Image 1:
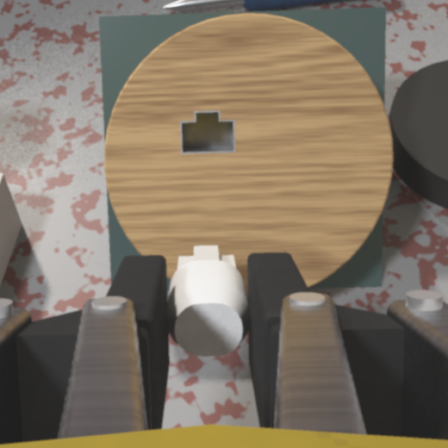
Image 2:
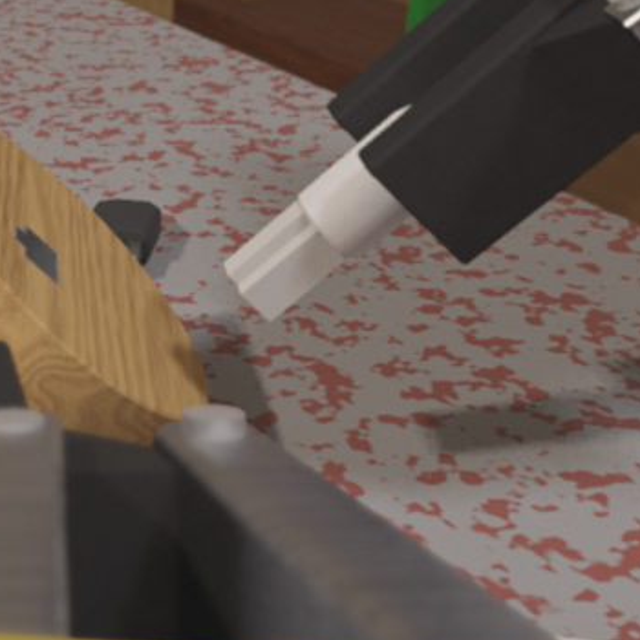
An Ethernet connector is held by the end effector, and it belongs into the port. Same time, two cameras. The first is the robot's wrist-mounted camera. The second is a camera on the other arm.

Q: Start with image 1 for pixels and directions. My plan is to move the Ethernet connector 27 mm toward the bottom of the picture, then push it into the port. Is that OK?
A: Not yet. That move goes the wrong way. Move the Ethernet connector 27 mm toward the top of the picture. Then slide it straight in.
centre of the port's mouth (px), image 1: [207, 136]
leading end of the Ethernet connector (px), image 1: [206, 270]
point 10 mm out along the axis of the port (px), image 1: [208, 139]
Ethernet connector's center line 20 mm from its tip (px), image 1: [207, 296]
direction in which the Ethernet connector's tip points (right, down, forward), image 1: [0.02, -0.17, 0.99]
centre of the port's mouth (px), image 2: [41, 254]
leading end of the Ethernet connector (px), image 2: [249, 292]
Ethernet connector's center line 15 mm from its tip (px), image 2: [324, 229]
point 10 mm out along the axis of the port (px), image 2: [87, 213]
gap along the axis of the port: 18 mm
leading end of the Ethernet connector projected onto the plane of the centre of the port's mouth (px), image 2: [162, 365]
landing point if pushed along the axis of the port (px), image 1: [206, 252]
